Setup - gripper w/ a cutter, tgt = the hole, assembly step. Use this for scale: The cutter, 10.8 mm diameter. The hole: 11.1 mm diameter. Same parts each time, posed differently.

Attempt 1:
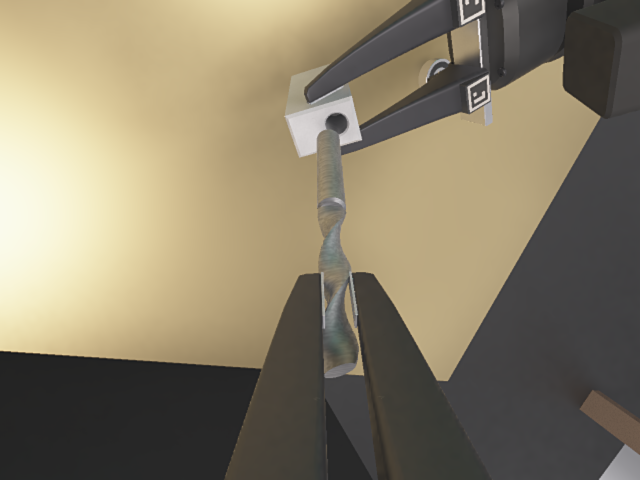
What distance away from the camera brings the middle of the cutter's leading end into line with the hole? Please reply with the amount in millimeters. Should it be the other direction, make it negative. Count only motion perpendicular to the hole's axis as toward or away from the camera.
-1.4
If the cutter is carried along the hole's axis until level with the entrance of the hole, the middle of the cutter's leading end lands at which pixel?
(327, 128)

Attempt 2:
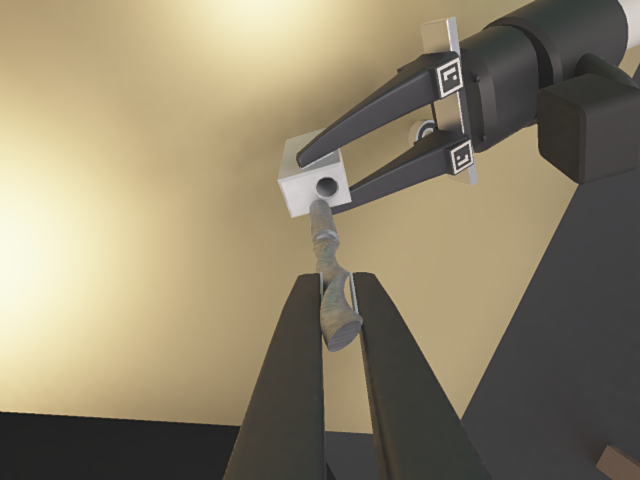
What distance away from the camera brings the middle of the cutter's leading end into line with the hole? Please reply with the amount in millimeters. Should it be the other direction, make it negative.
-9.9
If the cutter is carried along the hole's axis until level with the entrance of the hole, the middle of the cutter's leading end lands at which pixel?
(319, 205)

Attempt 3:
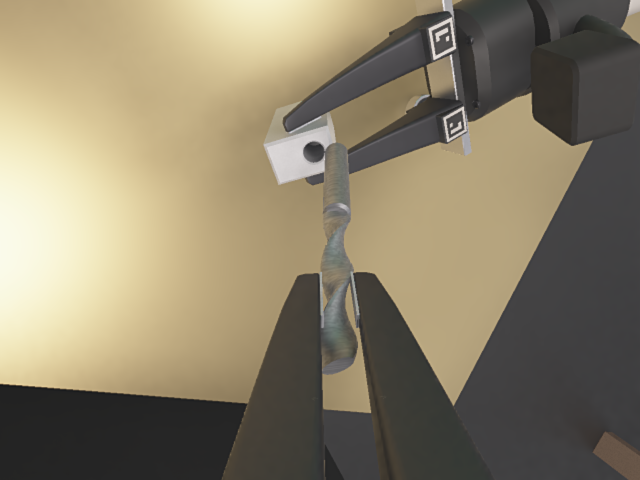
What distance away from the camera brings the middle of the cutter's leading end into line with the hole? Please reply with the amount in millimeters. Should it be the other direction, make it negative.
+2.5
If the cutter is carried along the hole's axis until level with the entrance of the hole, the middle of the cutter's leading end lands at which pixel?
(335, 146)

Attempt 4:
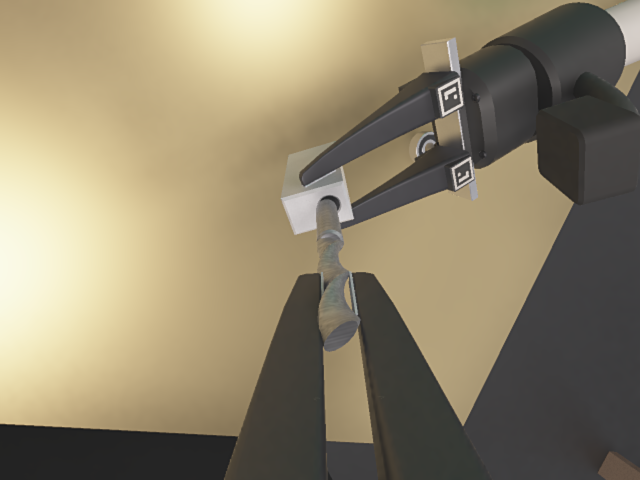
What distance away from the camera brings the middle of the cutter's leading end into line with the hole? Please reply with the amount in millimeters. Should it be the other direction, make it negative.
-1.1
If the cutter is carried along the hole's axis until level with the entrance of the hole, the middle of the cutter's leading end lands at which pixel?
(326, 208)
